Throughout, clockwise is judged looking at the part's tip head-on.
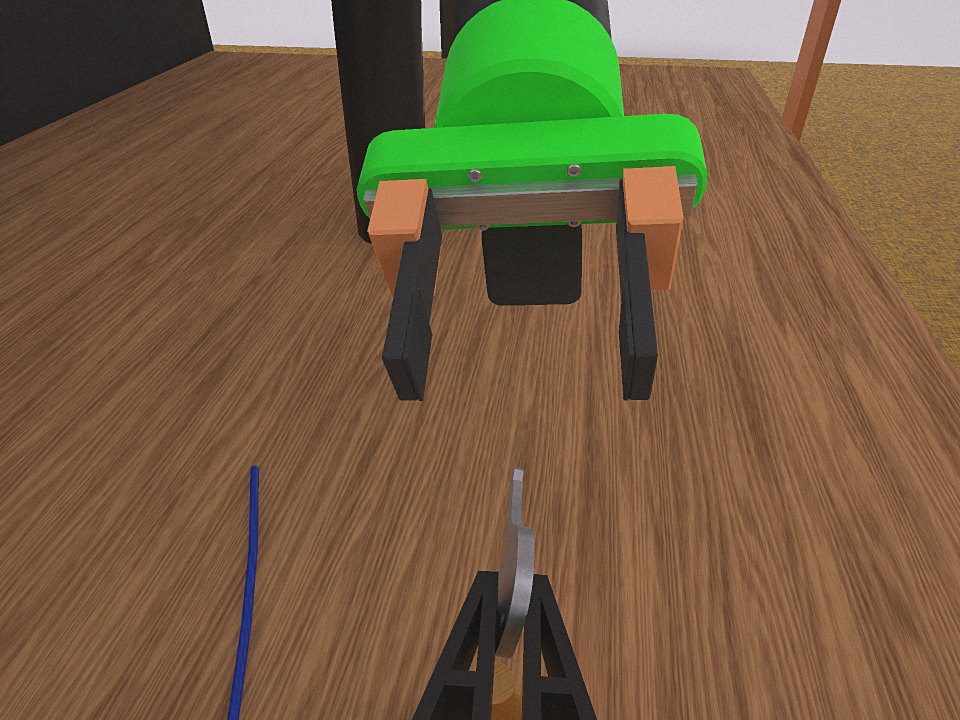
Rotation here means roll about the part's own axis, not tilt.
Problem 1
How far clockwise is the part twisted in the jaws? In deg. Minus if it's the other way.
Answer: -12
